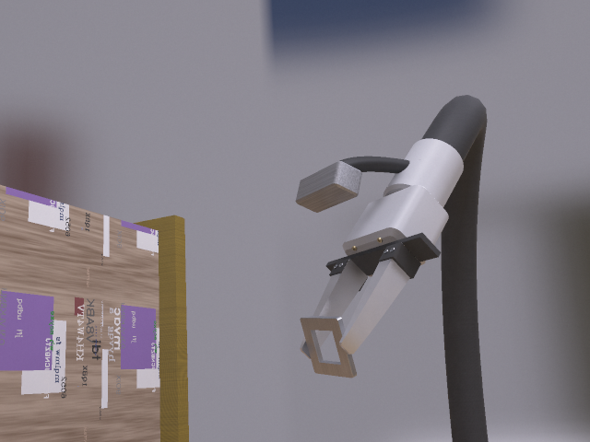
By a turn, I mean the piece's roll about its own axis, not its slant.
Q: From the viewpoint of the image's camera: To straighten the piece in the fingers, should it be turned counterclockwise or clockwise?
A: counterclockwise
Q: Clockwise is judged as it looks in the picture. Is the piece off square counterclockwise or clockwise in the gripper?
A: clockwise
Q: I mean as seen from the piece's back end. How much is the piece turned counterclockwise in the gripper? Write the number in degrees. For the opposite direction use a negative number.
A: +8
